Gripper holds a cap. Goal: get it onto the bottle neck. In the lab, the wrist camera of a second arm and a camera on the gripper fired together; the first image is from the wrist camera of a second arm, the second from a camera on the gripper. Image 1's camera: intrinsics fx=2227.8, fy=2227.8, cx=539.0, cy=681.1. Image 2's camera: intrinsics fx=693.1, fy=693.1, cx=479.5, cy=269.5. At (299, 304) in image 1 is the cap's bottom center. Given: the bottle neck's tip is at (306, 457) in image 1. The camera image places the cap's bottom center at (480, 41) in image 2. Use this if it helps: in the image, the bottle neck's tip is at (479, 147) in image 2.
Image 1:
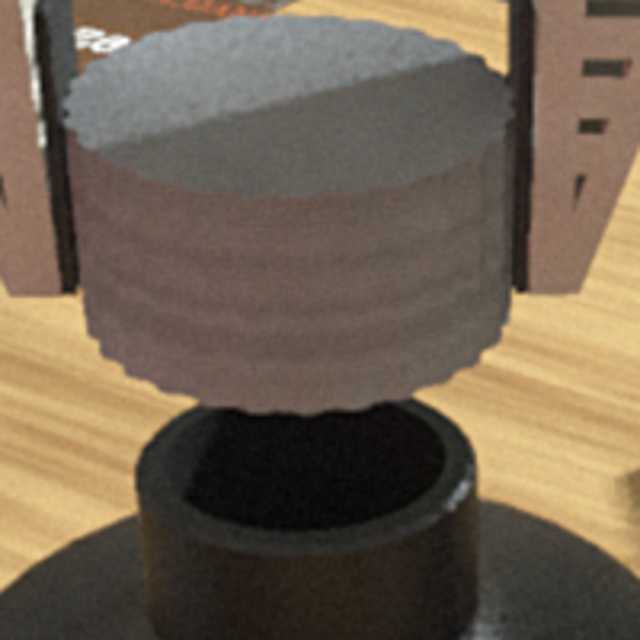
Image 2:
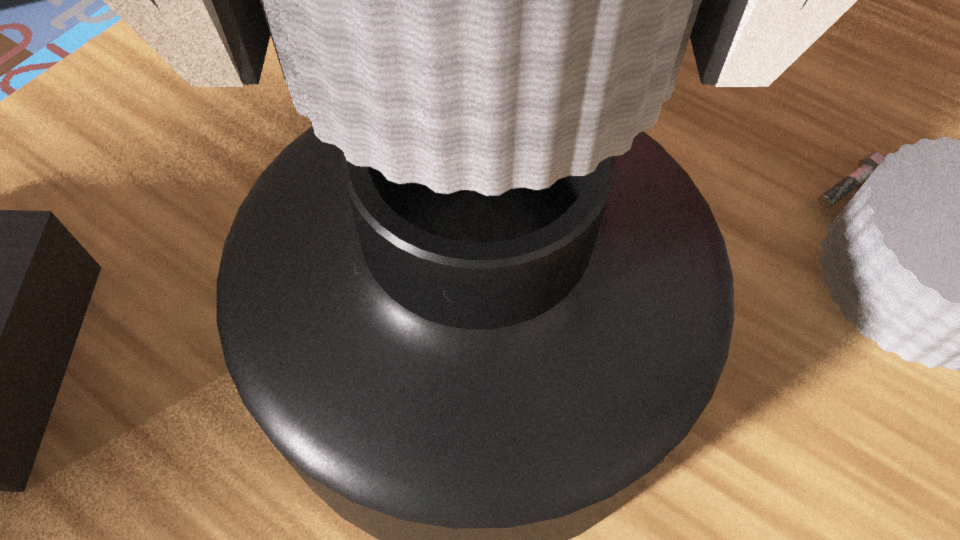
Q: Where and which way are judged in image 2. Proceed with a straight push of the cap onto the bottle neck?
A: Yes. It's lined up and straight, so slide it straight on.
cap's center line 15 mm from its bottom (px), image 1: (292, 146)
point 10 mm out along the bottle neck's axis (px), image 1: (300, 361)
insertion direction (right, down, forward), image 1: [-0.01, 0.81, 0.59]
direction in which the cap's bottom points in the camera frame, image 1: [-0.03, 0.79, 0.61]
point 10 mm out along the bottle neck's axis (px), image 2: (480, 84)
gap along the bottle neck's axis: 15.7 mm
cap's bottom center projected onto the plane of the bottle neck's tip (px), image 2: (478, 147)
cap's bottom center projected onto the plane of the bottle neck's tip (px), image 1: (307, 457)
